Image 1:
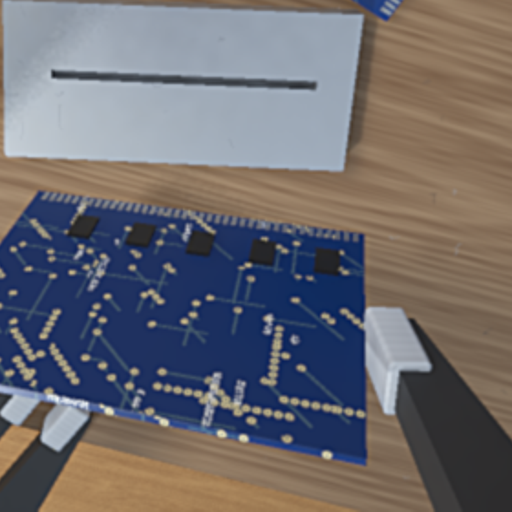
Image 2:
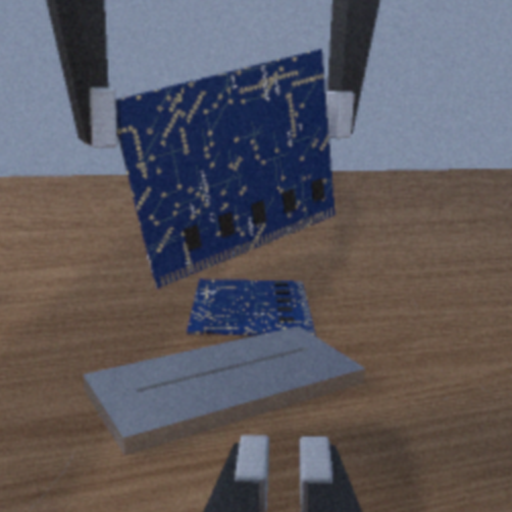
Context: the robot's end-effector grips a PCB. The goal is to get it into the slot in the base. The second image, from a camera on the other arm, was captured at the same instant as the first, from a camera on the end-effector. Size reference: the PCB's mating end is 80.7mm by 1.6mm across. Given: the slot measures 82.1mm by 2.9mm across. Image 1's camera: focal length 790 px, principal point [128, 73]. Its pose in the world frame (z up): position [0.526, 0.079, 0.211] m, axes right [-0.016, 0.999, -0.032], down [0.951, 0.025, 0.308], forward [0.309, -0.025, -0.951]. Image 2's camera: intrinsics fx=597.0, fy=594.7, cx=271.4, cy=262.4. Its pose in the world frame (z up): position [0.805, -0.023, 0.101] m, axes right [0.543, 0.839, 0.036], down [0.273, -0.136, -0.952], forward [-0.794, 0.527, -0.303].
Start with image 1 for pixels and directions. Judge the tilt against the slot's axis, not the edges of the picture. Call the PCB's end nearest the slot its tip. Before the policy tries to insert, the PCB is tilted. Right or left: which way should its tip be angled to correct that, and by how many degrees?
Left, 14 degrees
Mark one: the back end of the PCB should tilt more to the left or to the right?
right
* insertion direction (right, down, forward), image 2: [-0.04, 0.95, 0.30]
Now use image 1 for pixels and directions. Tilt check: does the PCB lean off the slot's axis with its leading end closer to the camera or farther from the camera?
closer
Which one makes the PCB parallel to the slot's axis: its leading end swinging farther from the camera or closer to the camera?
farther
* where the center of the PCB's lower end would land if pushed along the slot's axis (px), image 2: [248, 382]
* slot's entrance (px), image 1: [183, 80]
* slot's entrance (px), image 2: [228, 367]
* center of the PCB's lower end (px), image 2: [252, 249]
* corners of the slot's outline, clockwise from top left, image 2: [136, 388], [303, 347], [307, 349], [139, 392]
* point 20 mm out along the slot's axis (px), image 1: [185, 102]
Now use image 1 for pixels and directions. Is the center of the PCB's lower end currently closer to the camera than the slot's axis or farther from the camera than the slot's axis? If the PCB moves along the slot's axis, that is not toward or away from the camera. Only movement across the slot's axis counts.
farther
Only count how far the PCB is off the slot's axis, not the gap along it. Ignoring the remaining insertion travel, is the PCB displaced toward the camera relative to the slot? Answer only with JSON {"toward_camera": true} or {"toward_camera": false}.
{"toward_camera": false}
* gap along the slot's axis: 57.4 mm
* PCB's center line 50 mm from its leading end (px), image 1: [143, 350]
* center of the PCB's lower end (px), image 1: [193, 213]
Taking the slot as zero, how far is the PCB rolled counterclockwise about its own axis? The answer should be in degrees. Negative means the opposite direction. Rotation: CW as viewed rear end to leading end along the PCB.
2
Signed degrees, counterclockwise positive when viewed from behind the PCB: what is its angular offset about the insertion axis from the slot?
+2
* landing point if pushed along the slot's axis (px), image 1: [184, 126]
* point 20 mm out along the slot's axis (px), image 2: [229, 325]
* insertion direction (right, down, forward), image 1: [0.03, -0.31, 0.95]
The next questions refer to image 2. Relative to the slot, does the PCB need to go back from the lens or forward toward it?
Back from the lens, 12.7 mm.
